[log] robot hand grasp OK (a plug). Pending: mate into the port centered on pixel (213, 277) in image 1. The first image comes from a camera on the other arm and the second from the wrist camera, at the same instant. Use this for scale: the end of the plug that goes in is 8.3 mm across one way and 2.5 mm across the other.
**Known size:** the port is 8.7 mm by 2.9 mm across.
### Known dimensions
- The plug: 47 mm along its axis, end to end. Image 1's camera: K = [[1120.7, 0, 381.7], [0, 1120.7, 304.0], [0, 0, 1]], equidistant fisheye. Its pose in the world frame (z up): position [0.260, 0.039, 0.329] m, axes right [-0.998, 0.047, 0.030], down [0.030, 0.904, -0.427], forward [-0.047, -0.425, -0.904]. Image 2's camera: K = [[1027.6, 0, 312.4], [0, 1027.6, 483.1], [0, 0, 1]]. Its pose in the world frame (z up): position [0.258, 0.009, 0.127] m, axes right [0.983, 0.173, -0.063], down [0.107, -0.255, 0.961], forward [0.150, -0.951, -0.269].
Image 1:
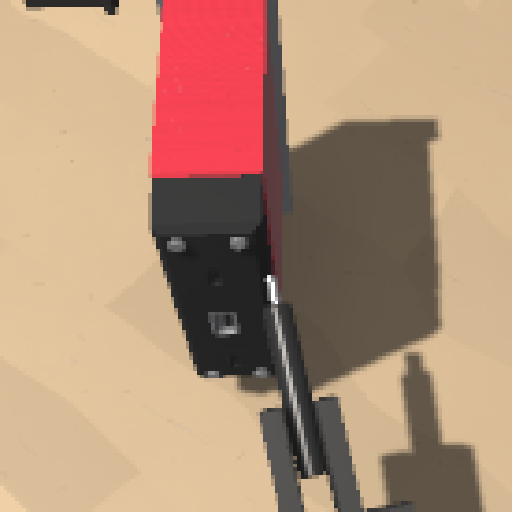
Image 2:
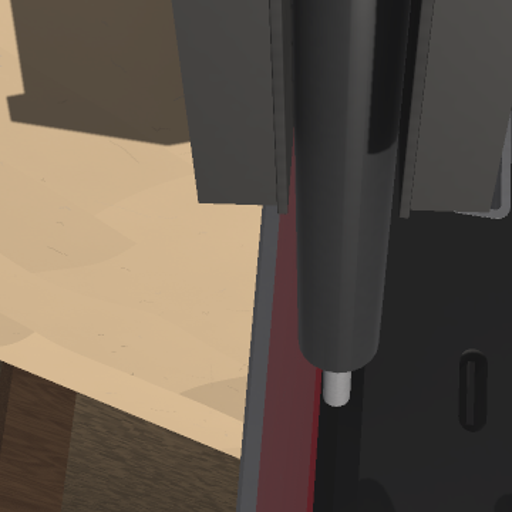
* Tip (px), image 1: (271, 279)
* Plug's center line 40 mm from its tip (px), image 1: (306, 444)
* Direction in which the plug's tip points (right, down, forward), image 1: [-0.22, -0.96, 0.19]
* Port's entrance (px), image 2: (473, 390)
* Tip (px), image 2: (337, 371)
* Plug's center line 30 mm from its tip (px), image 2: (346, 119)
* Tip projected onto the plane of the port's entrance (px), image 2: (335, 375)
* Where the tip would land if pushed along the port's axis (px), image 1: (271, 275)
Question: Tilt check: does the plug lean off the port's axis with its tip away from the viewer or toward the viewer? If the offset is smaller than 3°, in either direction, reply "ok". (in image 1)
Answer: Toward
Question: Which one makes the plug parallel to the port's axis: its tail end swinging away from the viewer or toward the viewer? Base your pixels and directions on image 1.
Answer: Toward
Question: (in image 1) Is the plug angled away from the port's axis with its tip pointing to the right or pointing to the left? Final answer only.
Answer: Left
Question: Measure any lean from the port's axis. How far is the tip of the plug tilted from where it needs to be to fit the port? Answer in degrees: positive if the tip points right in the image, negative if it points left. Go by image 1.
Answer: -12°
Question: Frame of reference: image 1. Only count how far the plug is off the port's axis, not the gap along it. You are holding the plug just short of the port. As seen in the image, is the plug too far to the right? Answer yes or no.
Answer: Yes
